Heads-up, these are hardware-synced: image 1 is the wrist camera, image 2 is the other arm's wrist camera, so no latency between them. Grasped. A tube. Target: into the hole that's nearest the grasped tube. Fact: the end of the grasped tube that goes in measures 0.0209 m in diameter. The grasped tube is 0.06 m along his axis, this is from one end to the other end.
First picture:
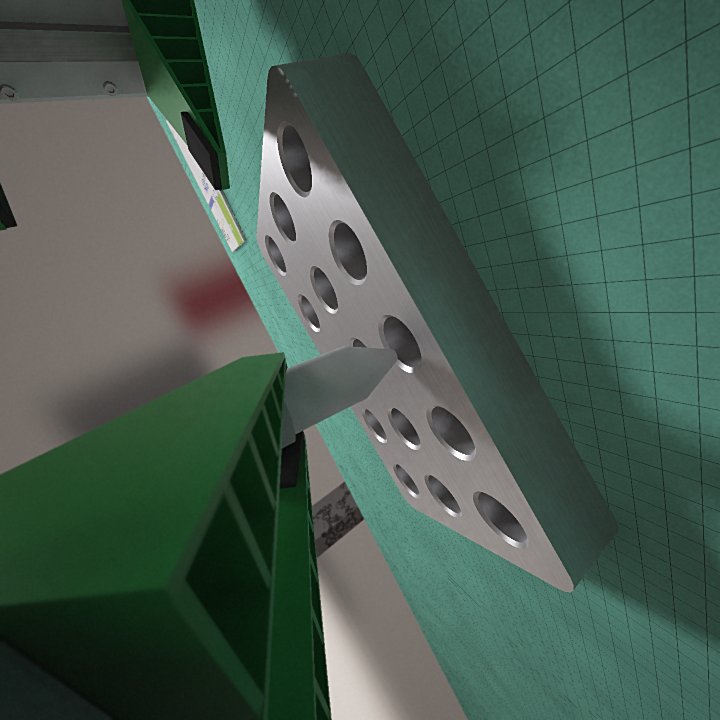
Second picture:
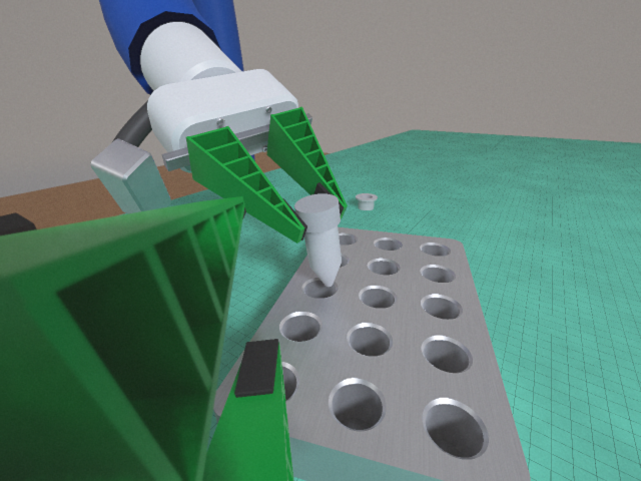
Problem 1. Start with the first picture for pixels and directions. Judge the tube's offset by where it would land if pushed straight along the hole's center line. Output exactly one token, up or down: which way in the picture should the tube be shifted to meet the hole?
up
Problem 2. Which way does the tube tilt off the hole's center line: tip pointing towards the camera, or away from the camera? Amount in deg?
away, 6 degrees
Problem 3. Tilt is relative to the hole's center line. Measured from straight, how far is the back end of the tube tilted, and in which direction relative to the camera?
6°, toward the camera
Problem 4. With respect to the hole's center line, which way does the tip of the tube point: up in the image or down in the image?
down
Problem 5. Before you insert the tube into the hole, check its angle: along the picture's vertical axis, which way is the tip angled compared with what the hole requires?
Down
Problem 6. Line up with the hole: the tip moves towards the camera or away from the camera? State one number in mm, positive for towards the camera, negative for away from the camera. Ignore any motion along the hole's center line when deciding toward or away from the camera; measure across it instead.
+6
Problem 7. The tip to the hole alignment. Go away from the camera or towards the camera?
towards
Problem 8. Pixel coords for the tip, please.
(393, 355)
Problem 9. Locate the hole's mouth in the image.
(398, 344)
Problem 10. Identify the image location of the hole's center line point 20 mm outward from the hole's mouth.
(355, 370)
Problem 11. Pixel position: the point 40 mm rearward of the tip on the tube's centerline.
(299, 396)
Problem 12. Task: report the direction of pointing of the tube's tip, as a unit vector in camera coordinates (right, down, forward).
[0.82, -0.35, 0.45]
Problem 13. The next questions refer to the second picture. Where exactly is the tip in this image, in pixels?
(328, 284)
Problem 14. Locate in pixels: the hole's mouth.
(319, 287)
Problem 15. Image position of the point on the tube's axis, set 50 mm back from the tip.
(318, 218)
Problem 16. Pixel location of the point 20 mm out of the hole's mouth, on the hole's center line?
(319, 261)
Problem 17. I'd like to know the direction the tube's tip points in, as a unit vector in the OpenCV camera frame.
[0.13, 0.83, 0.54]
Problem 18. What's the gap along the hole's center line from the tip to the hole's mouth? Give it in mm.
1 mm
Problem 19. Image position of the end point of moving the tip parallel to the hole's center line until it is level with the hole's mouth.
(328, 286)
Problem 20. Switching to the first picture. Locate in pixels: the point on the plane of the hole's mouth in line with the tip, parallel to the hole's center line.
(396, 353)
